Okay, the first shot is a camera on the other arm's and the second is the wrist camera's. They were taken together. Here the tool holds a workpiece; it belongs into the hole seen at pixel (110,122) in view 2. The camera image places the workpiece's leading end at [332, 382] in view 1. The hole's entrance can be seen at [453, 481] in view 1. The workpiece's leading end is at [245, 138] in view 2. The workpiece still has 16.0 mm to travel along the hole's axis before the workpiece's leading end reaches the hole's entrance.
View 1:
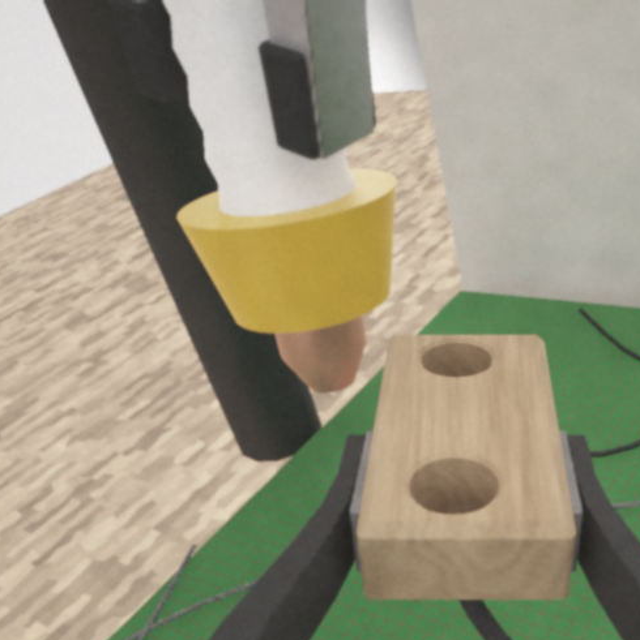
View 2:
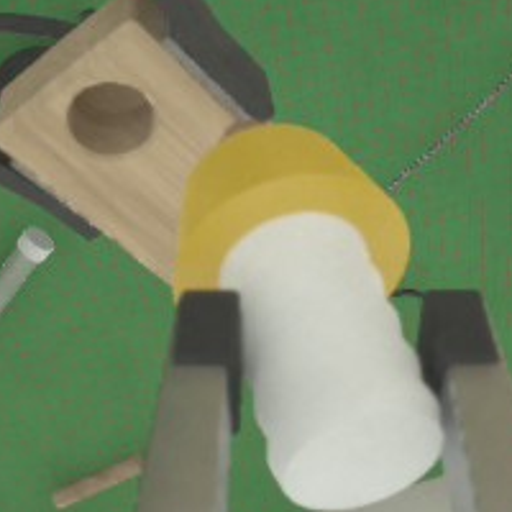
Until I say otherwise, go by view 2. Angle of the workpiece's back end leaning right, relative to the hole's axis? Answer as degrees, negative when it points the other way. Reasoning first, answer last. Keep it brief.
Leading end at [245, 138]
50 mm back along its center line: [317, 336]
If it were straight, that would be at [270, 343]
The difference has a component of 47.3 px right
At about 6.92 px/mm, that's 47.3 / 6.92 = 6.8 mm
Its back end leans asin(6.8 / 50) = 8° that way, so its leading end points left
Answer: +8
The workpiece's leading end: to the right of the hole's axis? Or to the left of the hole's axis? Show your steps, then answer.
Leading end at [245, 138], hole at [110, 122]
Gap along the axis ≈ 16.0 mm
Pushed straight in, it lands at [239, 92]
Its miss has a component of 129.7 px right
Scale that way ≈ 4.97 px/mm
Offset = 129.7 / 4.97 = 26.1 mm
Answer: Right
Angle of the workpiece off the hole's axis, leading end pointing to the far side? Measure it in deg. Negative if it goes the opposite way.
+1
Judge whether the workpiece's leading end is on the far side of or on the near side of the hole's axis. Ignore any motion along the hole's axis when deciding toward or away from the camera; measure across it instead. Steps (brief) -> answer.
View 2: leading end at [245, 138], hole at [110, 122]
View 1: leading end at [332, 382], hole at [453, 481]
Let g be the gap along the axis, d the offset away from view 2's camera, and s the offset to the right in view 2
s ≈ 26.1 mm
In view 2 it looks 0.8 mm out along the axis: 0.57 g + 0.82 d - 0.11 s = 0.8
In view 1 it looks -24.0 mm across the axis (right is positive): 0.66 d - 0.75 s = -24.0
Solving: g = 16.1 mm, d = -6.7 mm
Answer: Near side
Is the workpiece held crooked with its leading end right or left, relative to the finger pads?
Left
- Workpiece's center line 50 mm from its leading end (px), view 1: [268, 110]
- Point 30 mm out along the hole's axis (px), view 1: [452, 349]
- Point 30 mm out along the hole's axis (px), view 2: [102, 218]
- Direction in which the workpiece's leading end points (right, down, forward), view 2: [-0.25, -0.69, 0.68]
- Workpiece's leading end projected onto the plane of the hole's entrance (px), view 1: [340, 446]
